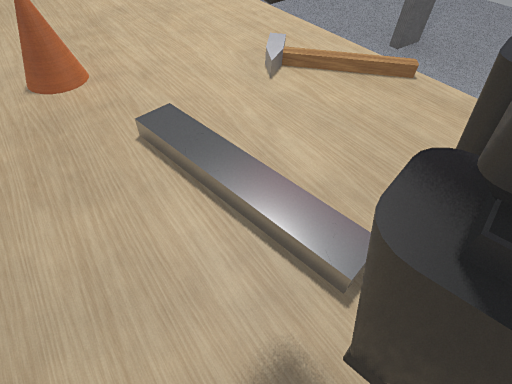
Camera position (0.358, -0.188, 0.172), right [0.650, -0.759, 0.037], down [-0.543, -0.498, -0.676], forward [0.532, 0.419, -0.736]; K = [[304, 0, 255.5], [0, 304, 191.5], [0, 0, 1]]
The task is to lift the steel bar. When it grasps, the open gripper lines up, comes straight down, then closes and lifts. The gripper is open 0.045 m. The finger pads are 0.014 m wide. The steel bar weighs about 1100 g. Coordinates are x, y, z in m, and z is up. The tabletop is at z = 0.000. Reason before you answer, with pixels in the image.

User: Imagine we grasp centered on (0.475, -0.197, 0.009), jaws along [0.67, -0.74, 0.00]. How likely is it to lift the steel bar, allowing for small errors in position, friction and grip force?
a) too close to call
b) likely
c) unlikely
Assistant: Open fingertips: (349, 278) and (423, 278)
Their height above the table: 0.009 m
Way in: a finger hits the steel bar at (348, 260).
Answer: c
